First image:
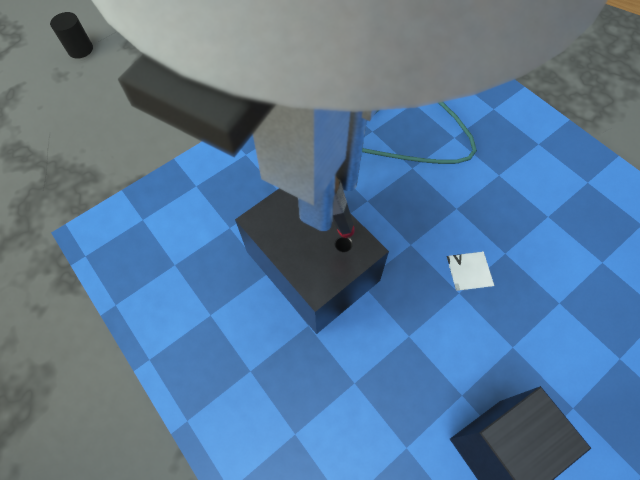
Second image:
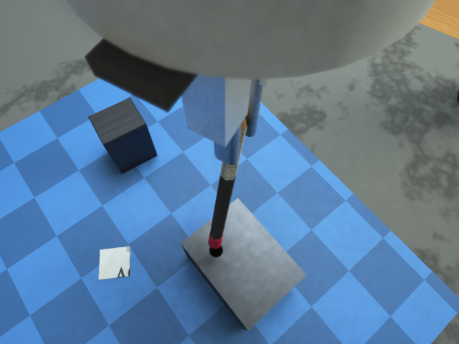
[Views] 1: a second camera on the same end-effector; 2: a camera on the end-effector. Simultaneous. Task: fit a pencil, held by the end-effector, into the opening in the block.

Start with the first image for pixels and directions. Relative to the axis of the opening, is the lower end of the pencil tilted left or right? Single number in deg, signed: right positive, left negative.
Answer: 4
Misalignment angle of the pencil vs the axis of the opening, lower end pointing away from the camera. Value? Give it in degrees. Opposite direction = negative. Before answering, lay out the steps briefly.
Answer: If it were straight, the pencil would be seen about 27° from end-on
It's seen about 9° from end-on
Its back end leans 27 - 9 = 18° towards the camera, so its lower end points away from the camera
So: 18
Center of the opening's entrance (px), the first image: (343, 244)
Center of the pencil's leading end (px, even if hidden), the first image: (346, 229)
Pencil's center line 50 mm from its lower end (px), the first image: (339, 212)
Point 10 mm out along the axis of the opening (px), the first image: (344, 236)
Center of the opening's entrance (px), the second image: (215, 250)
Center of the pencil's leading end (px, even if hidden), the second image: (214, 243)
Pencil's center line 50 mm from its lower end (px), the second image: (224, 195)
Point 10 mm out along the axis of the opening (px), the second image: (215, 247)
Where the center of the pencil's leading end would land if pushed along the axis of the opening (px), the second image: (214, 249)
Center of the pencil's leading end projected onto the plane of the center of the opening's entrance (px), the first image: (345, 245)
